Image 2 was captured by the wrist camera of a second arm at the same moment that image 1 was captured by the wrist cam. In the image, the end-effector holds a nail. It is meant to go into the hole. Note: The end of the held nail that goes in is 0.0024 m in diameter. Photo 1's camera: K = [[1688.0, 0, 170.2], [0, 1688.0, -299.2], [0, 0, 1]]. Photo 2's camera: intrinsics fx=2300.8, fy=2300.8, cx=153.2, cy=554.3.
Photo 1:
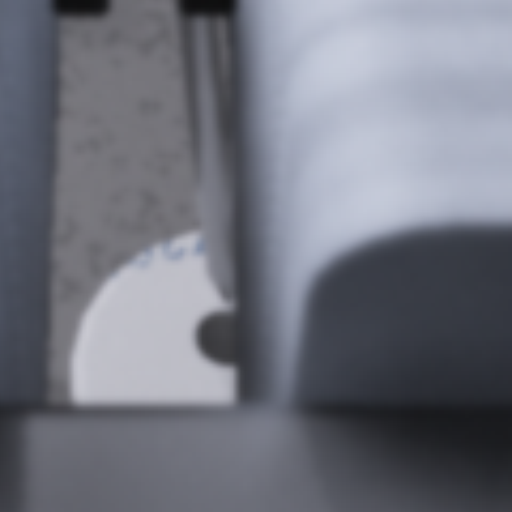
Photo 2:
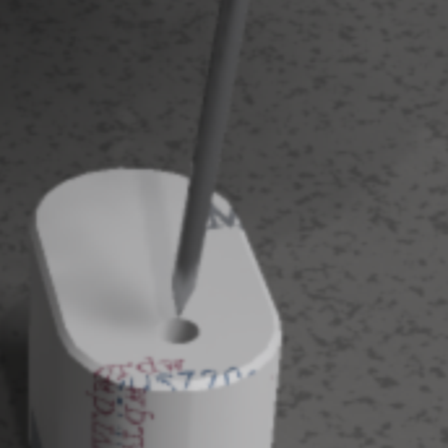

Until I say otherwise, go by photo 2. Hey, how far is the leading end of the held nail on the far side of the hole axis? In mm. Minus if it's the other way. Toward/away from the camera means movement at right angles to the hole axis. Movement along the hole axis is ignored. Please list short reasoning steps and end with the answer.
Photo 2: tip at (178, 315), hole at (177, 330)
Photo 1: tip at (227, 302), hole at (226, 337)
Let g be the gap along the axis, d the offset away from photo 2's camera, and s the offset to the right in photo 2
s ≈ 0.0 mm
In photo 2 it looks 1.5 mm out along the axis: 0.82 g + 0.58 d = 1.5
In photo 1 it looks 2.1 mm out along the axis: 0.55 g - 0.83 d - 0.09 s = 2.1
Solving: g = 2.5 mm, d = -0.9 mm
Answer: -0.9

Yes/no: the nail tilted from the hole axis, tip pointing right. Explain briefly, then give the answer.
Tip at (178, 315)
30 mm back along its center line: (229, 30)
If it were straight, that would be at (195, 27)
The difference has a component of 34.5 px right
At about 11.64 px/mm, that's 34.5 / 11.64 = 3.0 mm
Its back end leans asin(3.0 / 30) = 6° that way, so its tip points left
Answer: No

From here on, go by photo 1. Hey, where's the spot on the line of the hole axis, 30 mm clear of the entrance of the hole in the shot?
(245, 12)

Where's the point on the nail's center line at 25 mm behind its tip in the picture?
(199, 34)

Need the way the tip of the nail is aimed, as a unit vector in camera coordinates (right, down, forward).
[0.08, 0.81, 0.59]

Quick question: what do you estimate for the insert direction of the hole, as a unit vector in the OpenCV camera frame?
[-0.02, 0.81, 0.59]

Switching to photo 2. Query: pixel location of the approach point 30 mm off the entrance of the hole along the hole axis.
(194, 47)

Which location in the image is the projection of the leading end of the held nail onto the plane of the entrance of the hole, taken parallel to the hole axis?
(176, 336)

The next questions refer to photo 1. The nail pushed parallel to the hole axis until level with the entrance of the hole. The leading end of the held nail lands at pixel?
(226, 325)
